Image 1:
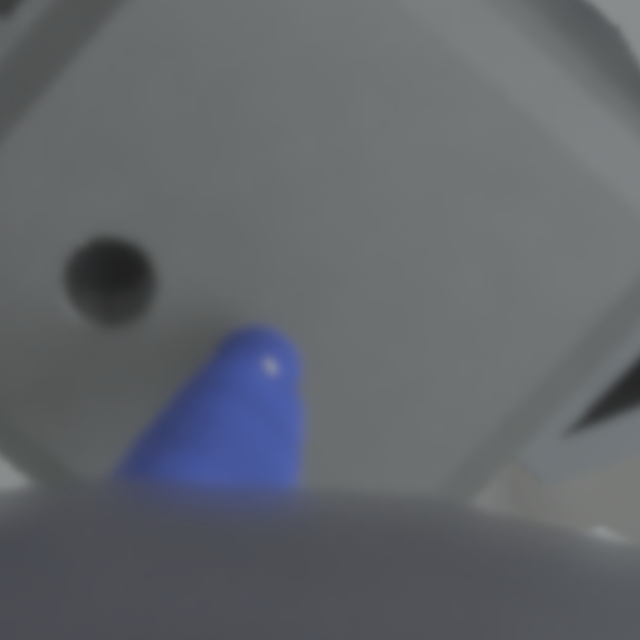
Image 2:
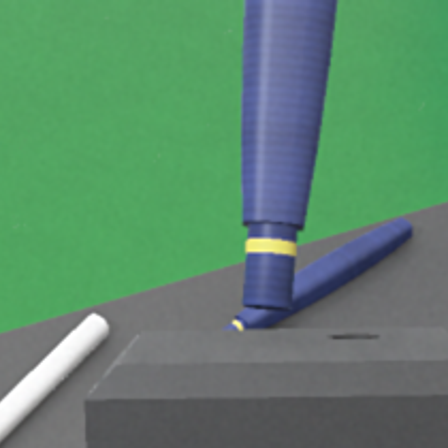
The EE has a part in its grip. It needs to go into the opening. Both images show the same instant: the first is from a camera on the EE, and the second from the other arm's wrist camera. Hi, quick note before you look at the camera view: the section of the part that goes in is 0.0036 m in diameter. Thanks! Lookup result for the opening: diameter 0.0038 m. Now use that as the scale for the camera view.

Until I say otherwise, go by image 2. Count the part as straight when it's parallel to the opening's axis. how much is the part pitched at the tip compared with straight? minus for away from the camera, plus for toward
+9°

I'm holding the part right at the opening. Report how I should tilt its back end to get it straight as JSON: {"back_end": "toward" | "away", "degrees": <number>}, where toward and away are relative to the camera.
{"back_end": "toward", "degrees": 9}

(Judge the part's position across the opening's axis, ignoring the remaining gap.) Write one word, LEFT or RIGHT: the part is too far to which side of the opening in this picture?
LEFT

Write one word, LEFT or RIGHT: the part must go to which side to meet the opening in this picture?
RIGHT

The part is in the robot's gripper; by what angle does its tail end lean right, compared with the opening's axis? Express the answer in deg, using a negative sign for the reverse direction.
+5

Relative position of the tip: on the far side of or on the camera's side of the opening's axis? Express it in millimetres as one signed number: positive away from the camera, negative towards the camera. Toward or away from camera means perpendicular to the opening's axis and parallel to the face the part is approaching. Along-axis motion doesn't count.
-2.0

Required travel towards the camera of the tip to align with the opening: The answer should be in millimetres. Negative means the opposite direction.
-2.0
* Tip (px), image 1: (257, 366)
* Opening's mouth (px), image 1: (108, 283)
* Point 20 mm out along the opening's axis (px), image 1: (104, 425)
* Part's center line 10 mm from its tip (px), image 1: (218, 452)
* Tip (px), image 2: (266, 308)
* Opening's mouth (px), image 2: (354, 336)
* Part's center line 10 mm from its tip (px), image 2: (277, 168)
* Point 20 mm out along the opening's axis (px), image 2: (354, 53)
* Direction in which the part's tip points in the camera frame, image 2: [-0.08, 0.99, 0.07]
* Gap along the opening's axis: 2.3 mm
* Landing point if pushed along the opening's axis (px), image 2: (267, 340)
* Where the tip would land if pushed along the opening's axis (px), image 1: (255, 350)
